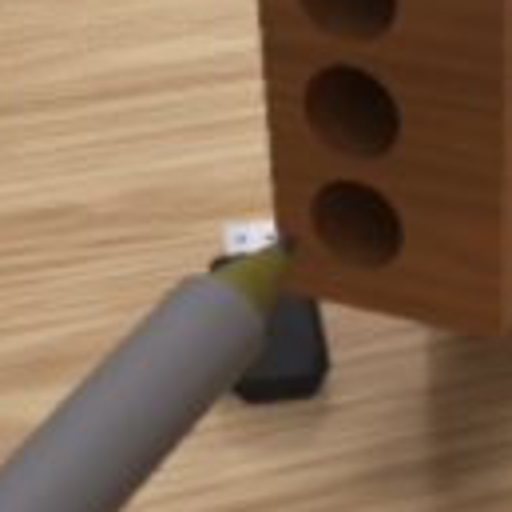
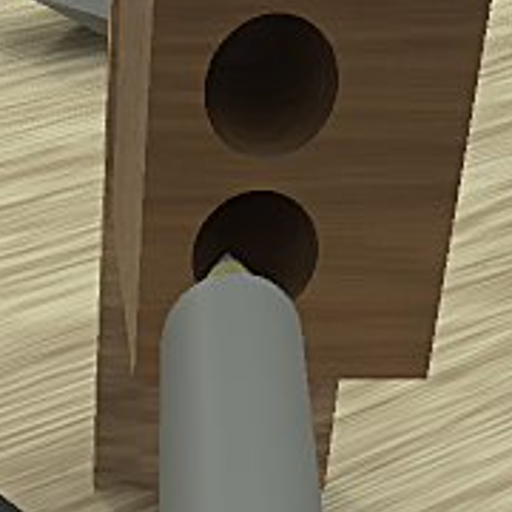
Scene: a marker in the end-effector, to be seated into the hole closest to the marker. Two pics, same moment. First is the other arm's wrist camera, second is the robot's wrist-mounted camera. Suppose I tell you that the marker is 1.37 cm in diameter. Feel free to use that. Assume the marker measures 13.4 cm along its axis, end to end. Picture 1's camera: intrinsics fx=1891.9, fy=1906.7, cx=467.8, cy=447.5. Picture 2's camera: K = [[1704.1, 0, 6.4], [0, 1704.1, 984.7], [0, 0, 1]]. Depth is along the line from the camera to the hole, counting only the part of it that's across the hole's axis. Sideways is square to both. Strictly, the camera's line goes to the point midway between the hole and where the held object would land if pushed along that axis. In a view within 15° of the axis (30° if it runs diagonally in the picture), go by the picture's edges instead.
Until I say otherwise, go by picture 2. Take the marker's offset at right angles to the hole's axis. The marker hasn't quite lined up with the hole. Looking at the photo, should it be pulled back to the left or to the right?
It should be pulled back to the right.
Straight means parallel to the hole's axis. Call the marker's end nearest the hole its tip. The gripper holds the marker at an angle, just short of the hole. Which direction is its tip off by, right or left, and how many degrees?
Right, 5 degrees
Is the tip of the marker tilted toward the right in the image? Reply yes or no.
yes
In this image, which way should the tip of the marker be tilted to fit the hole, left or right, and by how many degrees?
Left, 5 degrees
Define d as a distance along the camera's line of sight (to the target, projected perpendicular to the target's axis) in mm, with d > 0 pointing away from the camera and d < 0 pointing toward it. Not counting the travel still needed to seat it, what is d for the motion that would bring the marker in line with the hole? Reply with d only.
4.6
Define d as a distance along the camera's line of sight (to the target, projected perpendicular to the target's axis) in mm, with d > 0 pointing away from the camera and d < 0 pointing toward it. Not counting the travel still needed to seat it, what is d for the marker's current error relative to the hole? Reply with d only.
-4.6
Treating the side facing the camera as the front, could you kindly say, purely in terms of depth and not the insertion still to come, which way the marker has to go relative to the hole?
Toward the back
